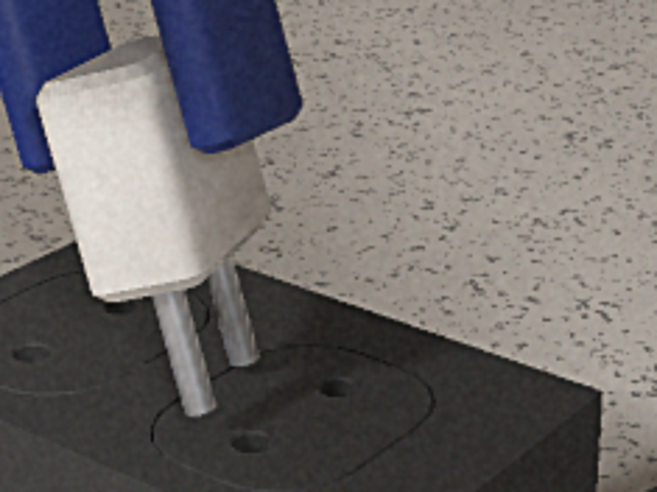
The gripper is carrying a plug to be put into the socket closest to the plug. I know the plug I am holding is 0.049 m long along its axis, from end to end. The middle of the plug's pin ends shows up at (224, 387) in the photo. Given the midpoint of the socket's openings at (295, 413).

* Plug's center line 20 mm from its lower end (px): (187, 253)
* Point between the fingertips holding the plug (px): (163, 146)
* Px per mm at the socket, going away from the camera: 3.6
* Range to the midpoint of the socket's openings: 27.4 cm
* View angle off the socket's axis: 60 degrees
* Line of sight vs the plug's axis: 74 degrees
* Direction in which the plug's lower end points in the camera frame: [0.24, 0.96, 0.16]
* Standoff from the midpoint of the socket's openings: 2.9 mm
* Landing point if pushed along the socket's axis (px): (225, 406)
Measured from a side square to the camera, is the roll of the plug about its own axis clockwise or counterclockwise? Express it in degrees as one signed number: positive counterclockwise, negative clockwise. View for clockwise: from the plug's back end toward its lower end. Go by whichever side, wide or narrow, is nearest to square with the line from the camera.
-24
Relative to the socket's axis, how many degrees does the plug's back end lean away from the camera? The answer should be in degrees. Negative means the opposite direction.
12
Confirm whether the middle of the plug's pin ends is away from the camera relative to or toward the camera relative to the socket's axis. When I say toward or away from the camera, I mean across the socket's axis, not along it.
Away
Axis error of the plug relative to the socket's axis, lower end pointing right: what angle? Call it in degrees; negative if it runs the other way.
14
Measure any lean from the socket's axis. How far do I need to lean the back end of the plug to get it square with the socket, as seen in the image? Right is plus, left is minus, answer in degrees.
14°
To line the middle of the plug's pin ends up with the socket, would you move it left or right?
Right
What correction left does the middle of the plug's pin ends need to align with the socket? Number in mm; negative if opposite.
-9.8
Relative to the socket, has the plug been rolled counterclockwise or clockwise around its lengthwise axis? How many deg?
Counterclockwise, 23 degrees
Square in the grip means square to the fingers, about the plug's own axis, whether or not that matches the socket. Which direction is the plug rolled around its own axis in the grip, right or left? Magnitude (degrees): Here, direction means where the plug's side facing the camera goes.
Right, 22 degrees
